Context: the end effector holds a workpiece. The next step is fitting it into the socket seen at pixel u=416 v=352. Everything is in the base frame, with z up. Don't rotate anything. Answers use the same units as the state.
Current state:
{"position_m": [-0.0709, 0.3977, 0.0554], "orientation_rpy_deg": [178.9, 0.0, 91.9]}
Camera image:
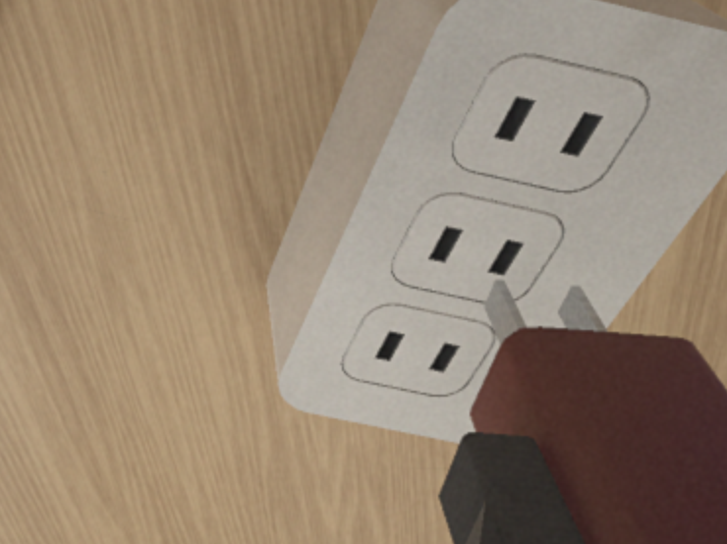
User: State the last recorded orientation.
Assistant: [178.9, 0.0, 91.9]
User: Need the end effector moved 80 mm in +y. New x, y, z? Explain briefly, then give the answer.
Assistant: Now at [-0.0709, 0.3977, 0.0554]
Move by [0.0000, 0.0800, 0.0000]
x: -0.0709 + 0.0000 = -0.0709
y: 0.3977 + 0.0800 = 0.4777
z: 0.0554 + 0.0000 = 0.0554
Final answer: [-0.0709, 0.4777, 0.0554]
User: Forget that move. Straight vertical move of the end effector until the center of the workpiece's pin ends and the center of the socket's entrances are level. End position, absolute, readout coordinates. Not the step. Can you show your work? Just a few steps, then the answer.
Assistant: Now at [-0.0709, 0.3977, 0.0554]
Move by [0.0000, 0.0000, -0.0213]
x: -0.0709 + 0.0000 = -0.0709
y: 0.3977 + 0.0000 = 0.3977
z: 0.0554 - 0.0213 = 0.0341
Final answer: [-0.0709, 0.3977, 0.0341]
